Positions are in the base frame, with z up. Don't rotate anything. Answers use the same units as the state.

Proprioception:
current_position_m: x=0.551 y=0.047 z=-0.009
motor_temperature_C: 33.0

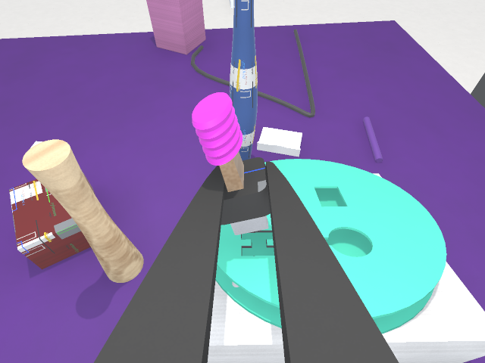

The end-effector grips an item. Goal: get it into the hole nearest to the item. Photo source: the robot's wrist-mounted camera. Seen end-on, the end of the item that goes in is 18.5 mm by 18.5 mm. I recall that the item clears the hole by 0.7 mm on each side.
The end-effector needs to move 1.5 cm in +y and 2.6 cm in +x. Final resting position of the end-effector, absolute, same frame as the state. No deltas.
x=0.577 y=0.062 z=-0.009
